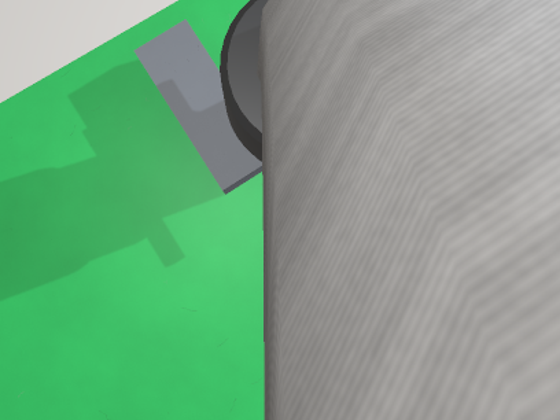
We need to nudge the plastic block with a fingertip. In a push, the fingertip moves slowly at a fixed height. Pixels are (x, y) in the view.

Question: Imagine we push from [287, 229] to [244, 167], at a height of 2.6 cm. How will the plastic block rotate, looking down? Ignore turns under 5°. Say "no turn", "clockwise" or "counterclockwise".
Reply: no turn
